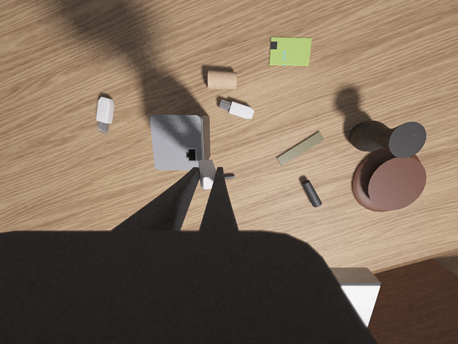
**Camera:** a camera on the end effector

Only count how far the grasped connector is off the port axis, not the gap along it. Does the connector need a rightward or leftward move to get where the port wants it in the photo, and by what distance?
Leftward, 13 mm
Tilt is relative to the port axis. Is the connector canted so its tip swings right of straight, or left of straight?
Left
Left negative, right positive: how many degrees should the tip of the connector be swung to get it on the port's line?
12°
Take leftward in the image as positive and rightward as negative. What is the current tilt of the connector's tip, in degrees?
12°
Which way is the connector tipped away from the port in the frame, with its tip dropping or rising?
rising
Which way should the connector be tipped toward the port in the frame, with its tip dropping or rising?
dropping
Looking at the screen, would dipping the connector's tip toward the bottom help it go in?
Yes
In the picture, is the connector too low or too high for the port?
It's too low in the picture.
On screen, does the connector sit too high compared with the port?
No
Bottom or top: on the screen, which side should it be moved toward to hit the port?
top
